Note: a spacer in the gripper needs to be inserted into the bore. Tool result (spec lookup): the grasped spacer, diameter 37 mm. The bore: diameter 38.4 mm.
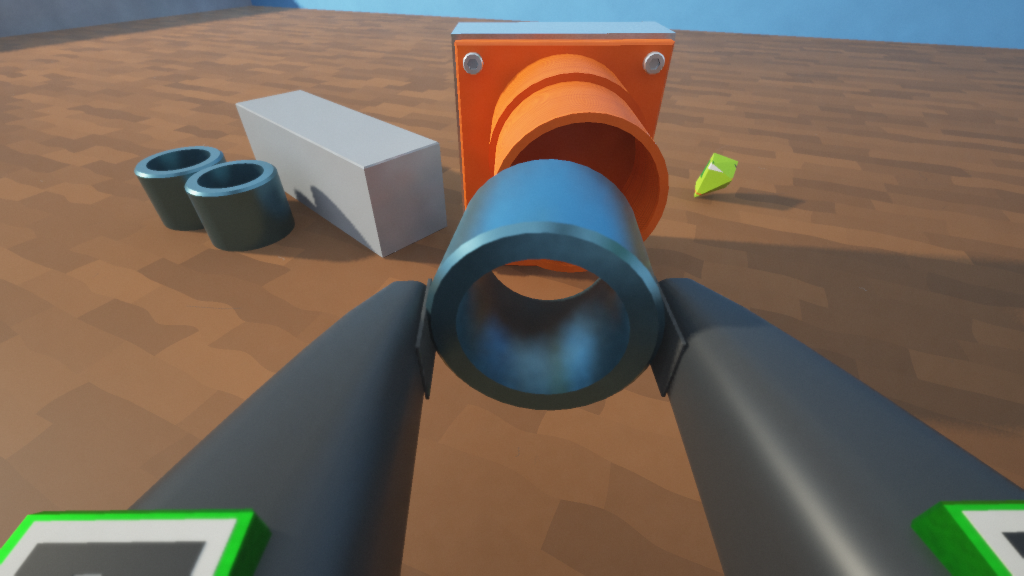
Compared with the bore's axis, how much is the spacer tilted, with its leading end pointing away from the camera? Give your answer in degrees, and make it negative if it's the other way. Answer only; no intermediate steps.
6.0
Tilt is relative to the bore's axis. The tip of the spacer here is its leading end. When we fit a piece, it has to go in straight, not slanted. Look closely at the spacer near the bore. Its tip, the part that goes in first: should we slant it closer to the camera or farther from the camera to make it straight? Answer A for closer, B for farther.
A
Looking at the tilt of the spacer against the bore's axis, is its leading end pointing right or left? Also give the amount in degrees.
4.3° right
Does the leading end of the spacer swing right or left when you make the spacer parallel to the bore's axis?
Left
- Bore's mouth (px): [578, 202]
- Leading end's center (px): [546, 247]
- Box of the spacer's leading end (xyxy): [459, 159, 638, 317]
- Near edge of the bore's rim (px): [566, 124]
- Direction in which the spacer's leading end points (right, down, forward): [0.12, -0.55, 0.82]
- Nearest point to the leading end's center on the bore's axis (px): [590, 247]
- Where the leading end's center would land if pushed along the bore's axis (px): [541, 202]
